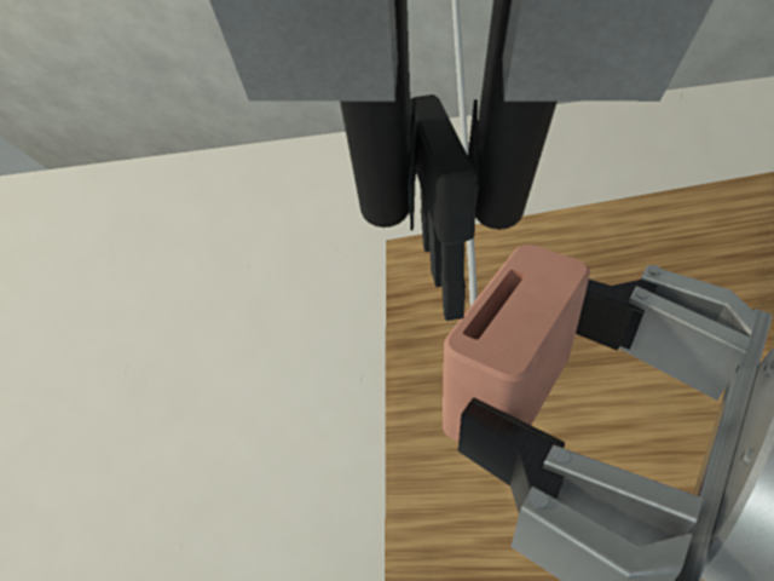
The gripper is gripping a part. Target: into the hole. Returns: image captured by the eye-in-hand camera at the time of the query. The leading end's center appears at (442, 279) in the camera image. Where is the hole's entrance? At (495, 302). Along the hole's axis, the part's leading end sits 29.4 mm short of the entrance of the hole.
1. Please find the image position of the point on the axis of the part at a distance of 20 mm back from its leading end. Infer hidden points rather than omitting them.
(440, 216)
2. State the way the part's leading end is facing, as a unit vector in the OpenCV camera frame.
[0.08, 0.74, 0.67]
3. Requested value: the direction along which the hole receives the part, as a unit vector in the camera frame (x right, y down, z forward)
[0.06, 0.73, 0.68]
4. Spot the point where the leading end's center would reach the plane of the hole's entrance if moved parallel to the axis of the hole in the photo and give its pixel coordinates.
(441, 353)
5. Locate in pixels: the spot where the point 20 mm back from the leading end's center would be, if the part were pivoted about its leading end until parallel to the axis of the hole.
(442, 216)
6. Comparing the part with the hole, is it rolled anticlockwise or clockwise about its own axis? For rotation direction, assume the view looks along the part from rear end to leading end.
anticlockwise
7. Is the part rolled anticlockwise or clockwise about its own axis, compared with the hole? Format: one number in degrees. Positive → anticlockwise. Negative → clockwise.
+42
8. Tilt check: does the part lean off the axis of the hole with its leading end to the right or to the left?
right
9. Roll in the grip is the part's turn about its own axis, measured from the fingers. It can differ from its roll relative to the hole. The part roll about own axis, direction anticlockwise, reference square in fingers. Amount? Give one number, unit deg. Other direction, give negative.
+12
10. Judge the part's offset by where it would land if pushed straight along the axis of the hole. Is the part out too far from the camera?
No
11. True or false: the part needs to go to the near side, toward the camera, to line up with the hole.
False
